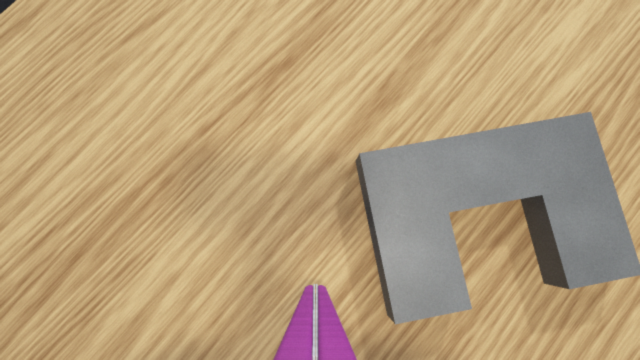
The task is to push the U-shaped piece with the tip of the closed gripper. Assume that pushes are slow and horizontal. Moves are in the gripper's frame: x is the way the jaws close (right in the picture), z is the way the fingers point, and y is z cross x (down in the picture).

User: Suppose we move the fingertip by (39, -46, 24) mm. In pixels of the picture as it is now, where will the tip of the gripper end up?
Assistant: (415, 153)

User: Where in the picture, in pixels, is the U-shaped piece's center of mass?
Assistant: (486, 203)

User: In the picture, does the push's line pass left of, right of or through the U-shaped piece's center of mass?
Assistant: Left of it

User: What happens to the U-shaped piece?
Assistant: It slides, and turns clockwise by about 25° (seen from above).
